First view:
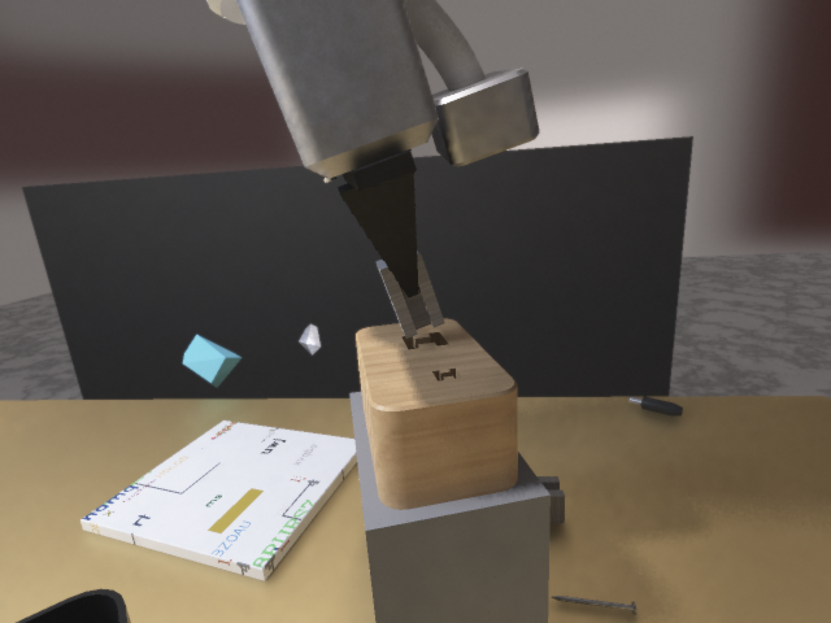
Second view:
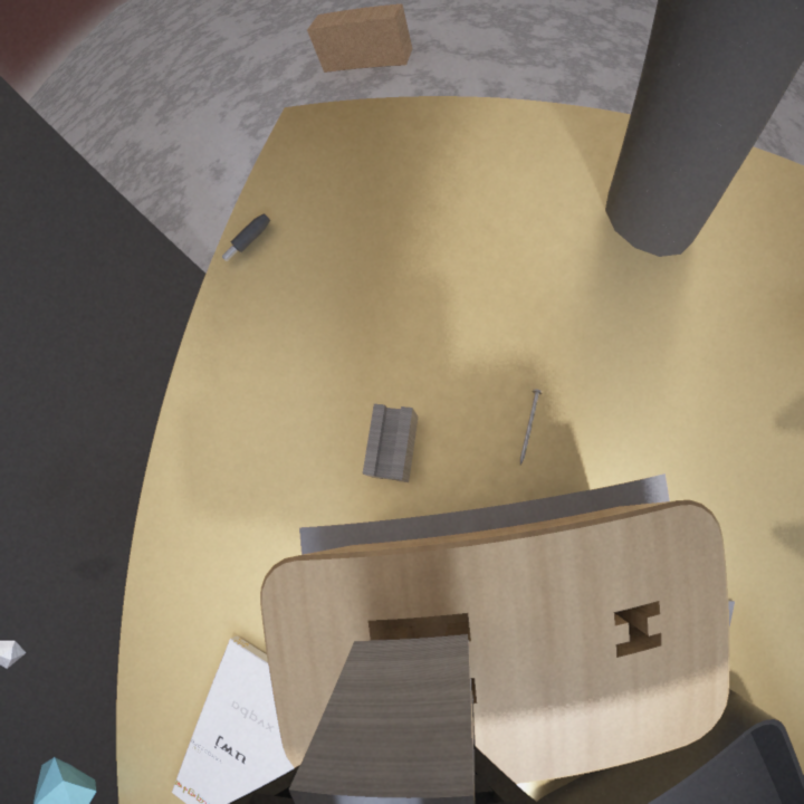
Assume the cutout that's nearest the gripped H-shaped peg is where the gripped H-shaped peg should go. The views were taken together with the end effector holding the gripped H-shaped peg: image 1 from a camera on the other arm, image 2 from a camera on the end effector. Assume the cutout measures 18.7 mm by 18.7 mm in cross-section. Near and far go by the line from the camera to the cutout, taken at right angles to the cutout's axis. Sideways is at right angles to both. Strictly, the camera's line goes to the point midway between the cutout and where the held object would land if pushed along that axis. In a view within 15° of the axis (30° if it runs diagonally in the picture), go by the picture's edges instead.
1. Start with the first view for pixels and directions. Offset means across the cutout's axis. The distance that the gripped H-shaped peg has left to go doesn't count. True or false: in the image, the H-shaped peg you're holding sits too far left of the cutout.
True
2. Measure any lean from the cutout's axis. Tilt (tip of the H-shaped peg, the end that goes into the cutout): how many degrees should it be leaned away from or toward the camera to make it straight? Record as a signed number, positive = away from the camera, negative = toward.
-5°
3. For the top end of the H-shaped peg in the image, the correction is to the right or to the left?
right
